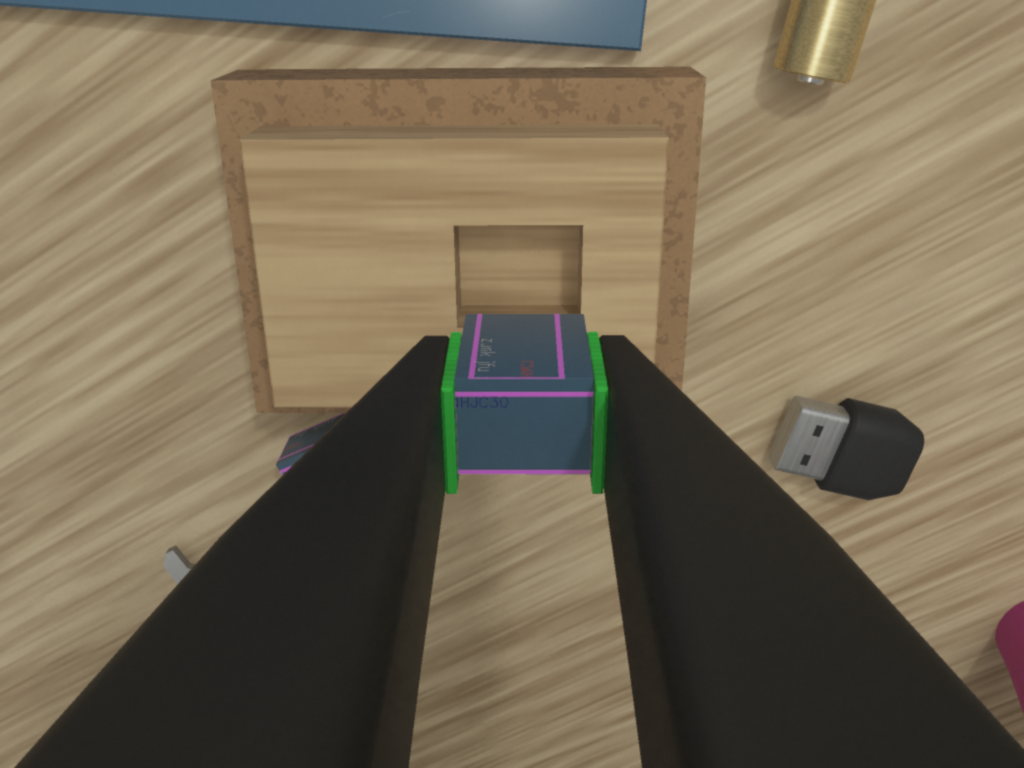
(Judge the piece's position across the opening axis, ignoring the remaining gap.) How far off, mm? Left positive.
-1.2 mm
